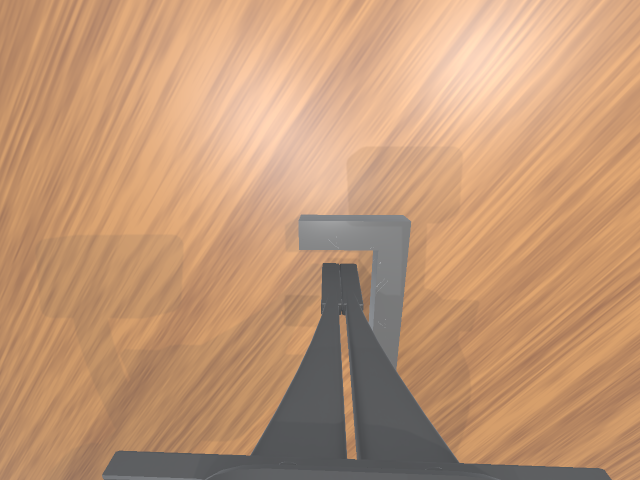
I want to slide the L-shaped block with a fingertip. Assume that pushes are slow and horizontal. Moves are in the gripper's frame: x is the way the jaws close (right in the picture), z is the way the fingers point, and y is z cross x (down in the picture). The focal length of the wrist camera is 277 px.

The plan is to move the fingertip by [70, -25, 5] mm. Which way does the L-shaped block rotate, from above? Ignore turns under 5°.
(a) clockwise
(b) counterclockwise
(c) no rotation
a

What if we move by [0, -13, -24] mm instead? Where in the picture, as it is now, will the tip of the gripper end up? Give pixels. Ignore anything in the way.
[342, 272]

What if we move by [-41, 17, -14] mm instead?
[270, 302]

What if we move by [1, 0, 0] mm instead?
[341, 268]

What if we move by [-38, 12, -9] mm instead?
[276, 291]
